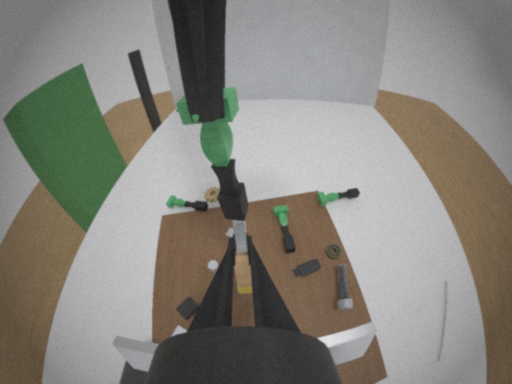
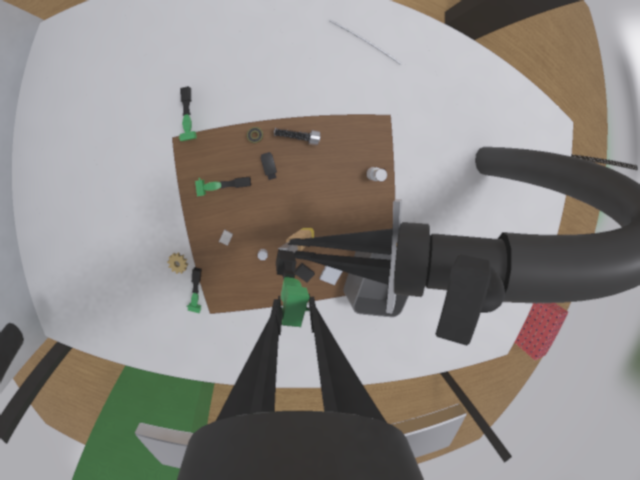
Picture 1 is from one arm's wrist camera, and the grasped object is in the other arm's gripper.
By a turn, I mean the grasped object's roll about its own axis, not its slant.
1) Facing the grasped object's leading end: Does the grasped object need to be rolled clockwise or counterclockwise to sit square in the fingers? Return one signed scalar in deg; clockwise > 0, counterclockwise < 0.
17
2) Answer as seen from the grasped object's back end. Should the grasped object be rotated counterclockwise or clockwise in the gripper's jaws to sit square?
counterclockwise
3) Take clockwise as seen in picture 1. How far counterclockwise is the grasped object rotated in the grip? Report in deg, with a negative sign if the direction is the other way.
-17
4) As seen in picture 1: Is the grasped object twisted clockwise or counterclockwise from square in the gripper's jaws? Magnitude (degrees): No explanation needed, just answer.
17° clockwise
